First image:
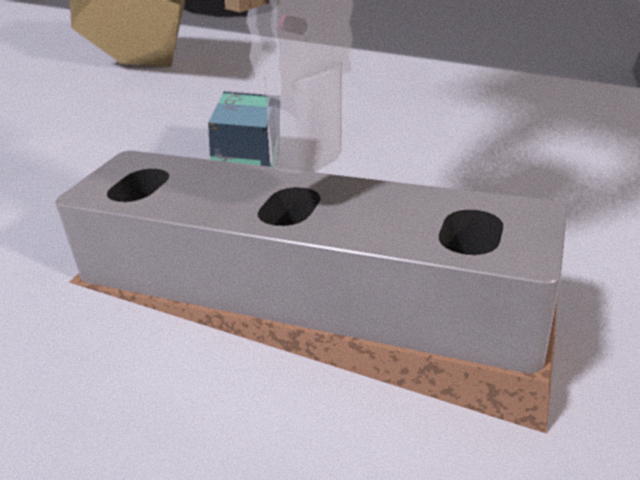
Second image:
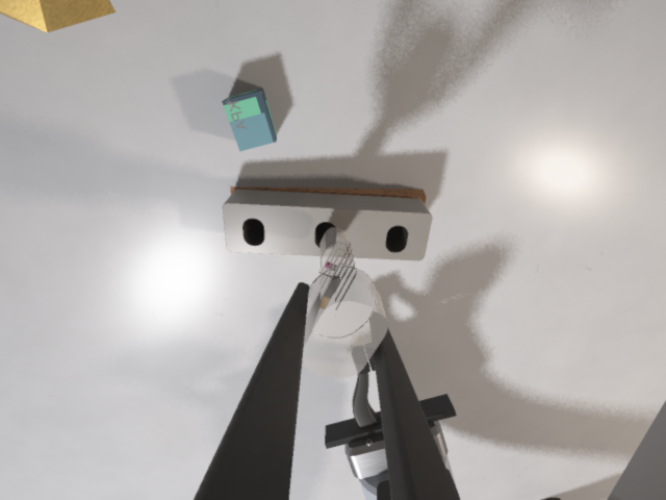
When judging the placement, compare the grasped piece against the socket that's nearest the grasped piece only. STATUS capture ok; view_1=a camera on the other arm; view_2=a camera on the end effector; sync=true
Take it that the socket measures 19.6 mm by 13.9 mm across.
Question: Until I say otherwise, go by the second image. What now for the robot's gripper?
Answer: Tilt the grasped piece's tail end 3 degrees left, pivoting on its tip. Roll it 21 degrees counterclockwise, as seen from its tail end. Move the grasped piece 5 mm left and 3 mm away from the camera. Then slide it straight in.

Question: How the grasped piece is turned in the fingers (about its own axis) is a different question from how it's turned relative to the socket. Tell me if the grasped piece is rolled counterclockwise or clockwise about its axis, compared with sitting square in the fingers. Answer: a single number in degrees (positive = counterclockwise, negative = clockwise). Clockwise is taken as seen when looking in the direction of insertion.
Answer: 2
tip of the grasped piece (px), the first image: [306, 158]
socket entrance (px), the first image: [289, 205]
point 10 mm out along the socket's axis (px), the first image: [286, 170]
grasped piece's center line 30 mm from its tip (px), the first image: [302, 35]
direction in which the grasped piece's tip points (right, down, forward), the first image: [0.02, 0.82, 0.57]
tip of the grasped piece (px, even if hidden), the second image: [332, 240]
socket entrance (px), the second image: [325, 235]
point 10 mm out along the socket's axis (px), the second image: [325, 242]
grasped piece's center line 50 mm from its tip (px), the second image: [337, 287]
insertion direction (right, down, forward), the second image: [0.00, -0.47, 0.88]
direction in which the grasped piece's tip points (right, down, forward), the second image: [-0.05, -0.47, 0.88]
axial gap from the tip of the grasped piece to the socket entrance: 13 mm
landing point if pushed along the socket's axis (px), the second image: [332, 232]
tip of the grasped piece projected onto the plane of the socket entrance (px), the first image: [310, 202]

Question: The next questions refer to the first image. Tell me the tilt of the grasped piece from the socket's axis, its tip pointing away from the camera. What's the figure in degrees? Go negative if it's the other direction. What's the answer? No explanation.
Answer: 1

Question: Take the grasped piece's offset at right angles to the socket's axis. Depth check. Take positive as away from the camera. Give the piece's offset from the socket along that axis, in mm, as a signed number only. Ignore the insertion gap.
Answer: +1
